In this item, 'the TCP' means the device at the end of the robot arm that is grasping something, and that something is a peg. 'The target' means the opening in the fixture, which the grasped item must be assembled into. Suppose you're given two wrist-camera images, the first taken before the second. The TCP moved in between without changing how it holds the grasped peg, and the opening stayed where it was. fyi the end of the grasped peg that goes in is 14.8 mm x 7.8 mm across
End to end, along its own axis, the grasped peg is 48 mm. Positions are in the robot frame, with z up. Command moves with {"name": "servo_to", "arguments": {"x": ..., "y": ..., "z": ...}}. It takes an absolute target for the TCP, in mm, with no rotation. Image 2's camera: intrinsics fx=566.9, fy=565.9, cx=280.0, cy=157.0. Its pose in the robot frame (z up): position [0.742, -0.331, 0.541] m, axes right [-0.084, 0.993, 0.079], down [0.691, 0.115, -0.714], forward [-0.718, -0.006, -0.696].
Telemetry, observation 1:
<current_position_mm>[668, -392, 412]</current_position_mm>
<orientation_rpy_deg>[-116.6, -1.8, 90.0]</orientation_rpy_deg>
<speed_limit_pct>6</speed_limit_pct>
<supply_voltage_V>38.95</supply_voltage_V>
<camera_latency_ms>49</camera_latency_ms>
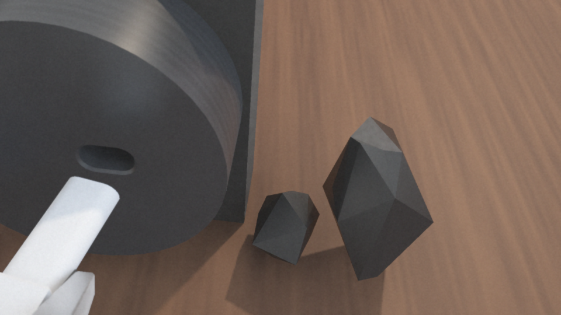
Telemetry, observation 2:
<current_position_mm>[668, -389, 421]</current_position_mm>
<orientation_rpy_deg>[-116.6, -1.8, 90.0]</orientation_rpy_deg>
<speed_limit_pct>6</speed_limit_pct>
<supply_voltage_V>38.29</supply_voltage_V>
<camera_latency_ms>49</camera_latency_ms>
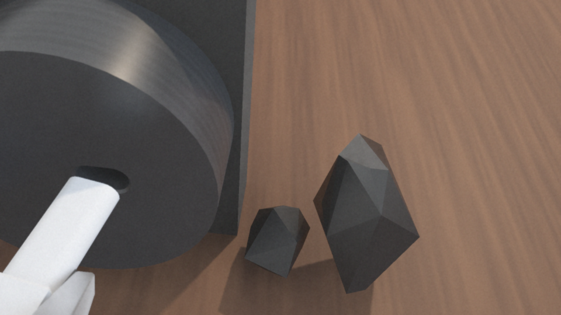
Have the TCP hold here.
{"name": "servo_to", "arguments": {"x": 668, "y": -389, "z": 421}}
